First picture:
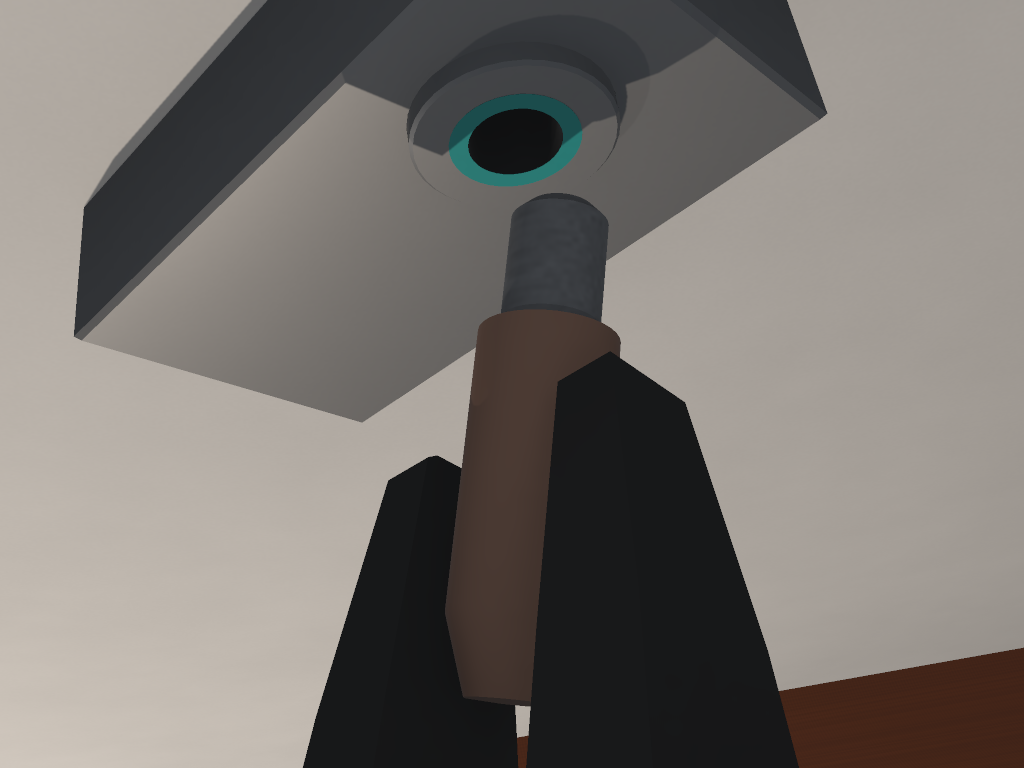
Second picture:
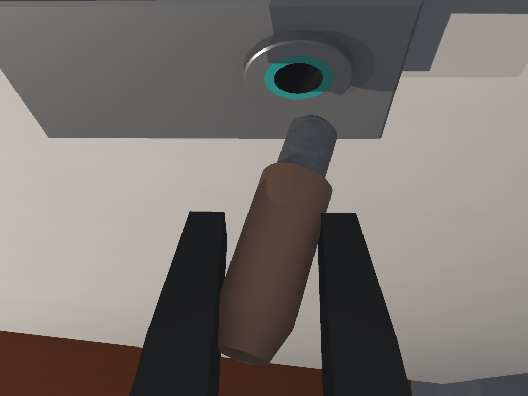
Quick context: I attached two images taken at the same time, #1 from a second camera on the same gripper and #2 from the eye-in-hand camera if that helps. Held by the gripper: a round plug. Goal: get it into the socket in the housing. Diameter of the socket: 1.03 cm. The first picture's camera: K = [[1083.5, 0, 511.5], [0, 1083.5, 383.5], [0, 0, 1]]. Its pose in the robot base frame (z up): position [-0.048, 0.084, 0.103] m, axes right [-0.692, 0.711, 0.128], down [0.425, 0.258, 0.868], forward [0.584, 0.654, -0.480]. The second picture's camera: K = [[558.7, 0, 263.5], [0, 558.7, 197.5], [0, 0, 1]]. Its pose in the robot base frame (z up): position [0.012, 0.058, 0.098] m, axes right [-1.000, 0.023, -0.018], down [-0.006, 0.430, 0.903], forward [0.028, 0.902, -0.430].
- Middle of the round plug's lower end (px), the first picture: (561,210)
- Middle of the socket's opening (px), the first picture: (515,142)
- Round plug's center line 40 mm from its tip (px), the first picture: (523,609)
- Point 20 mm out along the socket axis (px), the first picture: (542,297)
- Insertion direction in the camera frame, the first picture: [-0.13, -0.87, 0.48]
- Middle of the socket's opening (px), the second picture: (298,78)
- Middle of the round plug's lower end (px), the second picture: (315,125)
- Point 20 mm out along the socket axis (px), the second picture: (299,162)
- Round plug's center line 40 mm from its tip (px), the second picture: (256,310)
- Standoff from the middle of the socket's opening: 10.7 mm
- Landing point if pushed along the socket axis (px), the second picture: (314,82)
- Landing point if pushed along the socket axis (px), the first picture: (545,129)
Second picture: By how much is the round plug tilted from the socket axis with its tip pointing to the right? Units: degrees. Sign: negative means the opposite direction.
16
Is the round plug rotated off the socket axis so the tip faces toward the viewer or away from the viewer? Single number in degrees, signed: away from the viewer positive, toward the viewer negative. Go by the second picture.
4
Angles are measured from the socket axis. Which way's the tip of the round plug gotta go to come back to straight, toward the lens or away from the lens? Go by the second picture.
Toward
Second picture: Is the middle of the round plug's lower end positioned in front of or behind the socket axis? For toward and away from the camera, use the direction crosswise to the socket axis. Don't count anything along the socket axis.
Behind
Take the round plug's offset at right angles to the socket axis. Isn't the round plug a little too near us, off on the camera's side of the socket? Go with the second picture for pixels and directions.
No
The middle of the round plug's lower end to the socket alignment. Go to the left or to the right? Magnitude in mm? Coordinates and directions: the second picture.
Left, 3.3 mm
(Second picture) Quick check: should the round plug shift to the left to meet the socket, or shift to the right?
It should shift to the left.
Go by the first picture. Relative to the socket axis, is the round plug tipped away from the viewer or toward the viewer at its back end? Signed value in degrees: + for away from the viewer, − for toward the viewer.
8
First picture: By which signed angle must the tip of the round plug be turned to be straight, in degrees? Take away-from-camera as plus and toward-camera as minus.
+8°
